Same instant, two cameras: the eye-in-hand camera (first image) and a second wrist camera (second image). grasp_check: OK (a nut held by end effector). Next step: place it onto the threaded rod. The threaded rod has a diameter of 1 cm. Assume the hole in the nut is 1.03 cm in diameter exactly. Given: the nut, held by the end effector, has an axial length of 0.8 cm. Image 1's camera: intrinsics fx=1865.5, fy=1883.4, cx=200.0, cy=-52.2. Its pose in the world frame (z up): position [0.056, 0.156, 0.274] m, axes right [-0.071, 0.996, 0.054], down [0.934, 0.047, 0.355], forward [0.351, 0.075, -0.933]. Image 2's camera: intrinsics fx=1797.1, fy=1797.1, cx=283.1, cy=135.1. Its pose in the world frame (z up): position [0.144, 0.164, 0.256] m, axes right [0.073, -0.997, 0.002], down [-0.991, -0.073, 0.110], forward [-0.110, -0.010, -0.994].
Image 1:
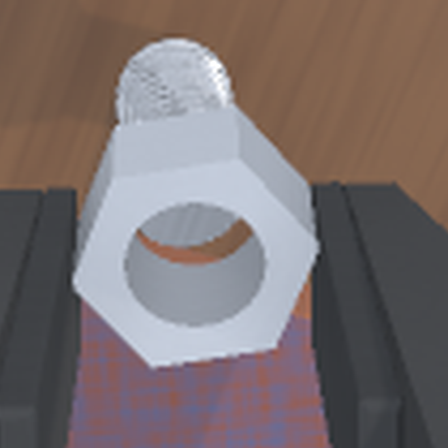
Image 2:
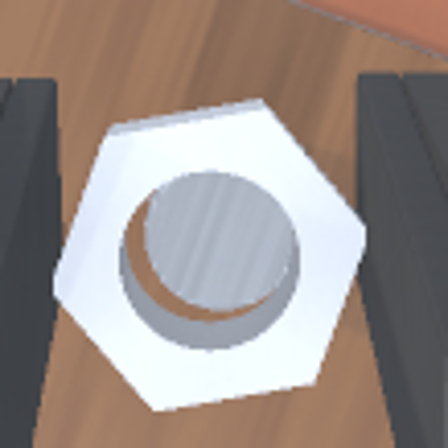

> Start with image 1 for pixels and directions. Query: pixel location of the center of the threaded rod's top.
[184, 194]

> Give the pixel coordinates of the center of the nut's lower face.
[194, 206]

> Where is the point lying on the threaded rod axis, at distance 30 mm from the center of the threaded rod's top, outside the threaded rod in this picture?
[205, 424]

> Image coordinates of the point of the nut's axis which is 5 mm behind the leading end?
[194, 240]

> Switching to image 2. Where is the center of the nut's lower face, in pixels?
[209, 239]

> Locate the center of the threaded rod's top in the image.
[221, 235]

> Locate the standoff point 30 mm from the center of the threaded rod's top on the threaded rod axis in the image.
[200, 343]

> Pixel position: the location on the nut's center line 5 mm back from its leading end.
[209, 251]

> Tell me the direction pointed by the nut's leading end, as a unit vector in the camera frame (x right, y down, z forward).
[-0.04, -0.09, 1.00]

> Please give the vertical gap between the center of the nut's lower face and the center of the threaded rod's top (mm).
2 mm

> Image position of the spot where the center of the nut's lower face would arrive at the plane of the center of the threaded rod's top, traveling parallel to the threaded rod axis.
[210, 234]

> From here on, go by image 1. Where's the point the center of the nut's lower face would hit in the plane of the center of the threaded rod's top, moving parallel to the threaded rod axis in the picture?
[192, 195]

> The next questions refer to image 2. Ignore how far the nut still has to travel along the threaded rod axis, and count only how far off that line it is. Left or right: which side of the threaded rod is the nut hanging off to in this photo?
left

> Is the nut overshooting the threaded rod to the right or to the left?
left

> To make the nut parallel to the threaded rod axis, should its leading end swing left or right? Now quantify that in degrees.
right, 2°

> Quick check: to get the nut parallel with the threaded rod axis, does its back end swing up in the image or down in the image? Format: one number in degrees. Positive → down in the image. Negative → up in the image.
1

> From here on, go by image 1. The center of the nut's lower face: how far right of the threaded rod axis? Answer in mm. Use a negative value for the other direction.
1
